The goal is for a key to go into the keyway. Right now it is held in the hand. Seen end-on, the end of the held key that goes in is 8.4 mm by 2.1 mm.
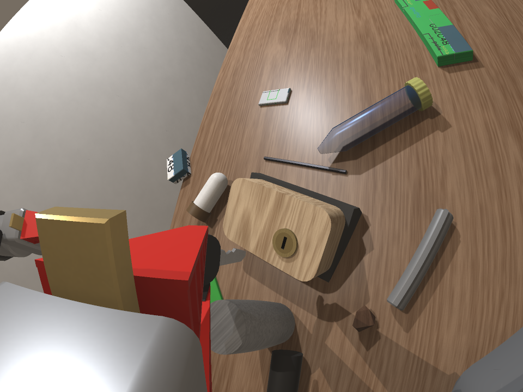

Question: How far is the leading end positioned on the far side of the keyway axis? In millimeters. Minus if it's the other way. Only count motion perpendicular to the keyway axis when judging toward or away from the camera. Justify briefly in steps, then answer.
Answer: Leading end at (244,253), keyway at (284,243)
Gap along the axis ≈ 37.9 mm
Pushed straight in, it lands at (283,243)
Its miss has a component of 1.0 px to the far side
Scale that way ≈ 1.21 px/mm
Offset = 1.0 / 1.21 = 0.8 mm
Final answer: 0.8

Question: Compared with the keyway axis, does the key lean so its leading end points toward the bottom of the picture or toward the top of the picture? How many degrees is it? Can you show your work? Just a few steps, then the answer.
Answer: Leading end at (244,253)
20 mm back along its center line: (216,257)
If it were straight, that would be at (217,259)
The difference has a component of 1.4 px toward the top of the picture
At about 1.95 px/mm, that's 1.4 / 1.95 = 0.7 mm
Its back end leans asin(0.7 / 20) = 2° that way, so its leading end points toward the bottom of the picture
Final answer: Down, 2°
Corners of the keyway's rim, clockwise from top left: (284,236), (287,237), (283,249), (280,248)
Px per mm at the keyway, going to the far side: 1.2
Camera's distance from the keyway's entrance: 17.9 cm
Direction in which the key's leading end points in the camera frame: [0.68, 0.02, 0.73]
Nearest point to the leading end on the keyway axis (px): (245,252)
